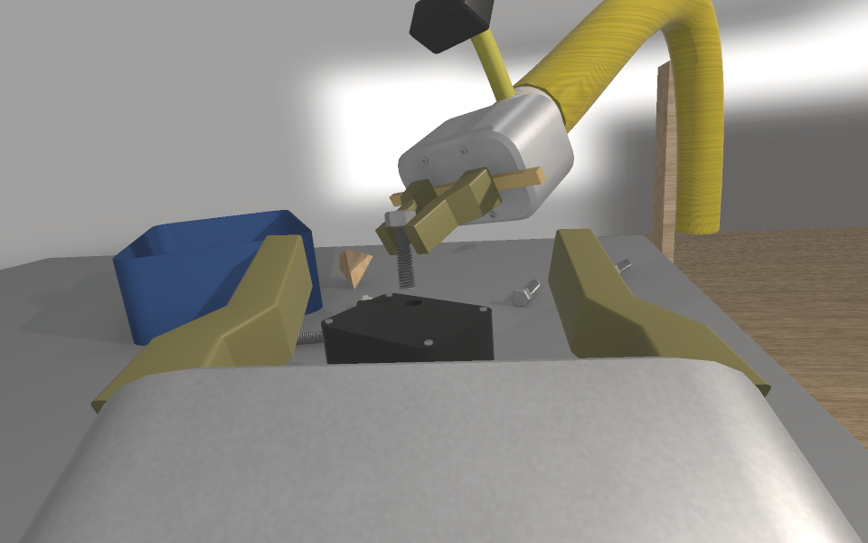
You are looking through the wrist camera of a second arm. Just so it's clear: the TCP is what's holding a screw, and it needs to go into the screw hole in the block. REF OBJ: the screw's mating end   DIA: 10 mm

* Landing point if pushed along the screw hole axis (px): [408, 302]
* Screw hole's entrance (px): [413, 303]
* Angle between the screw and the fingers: 60 deg
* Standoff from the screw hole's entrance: 8.5 mm
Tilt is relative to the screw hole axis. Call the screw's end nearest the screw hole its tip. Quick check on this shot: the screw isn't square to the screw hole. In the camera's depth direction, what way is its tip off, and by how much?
Toward the camera, 10°
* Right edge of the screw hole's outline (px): [422, 302]
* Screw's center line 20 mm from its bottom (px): [404, 253]
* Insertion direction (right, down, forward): [0.08, 0.96, 0.25]
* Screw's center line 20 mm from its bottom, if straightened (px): [404, 254]
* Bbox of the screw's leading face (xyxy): [399, 287, 415, 289]
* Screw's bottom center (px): [407, 288]
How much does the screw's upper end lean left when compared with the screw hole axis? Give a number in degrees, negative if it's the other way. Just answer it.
0
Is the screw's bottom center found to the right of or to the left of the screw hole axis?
Left
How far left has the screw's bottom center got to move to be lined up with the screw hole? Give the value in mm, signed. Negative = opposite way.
-2.4
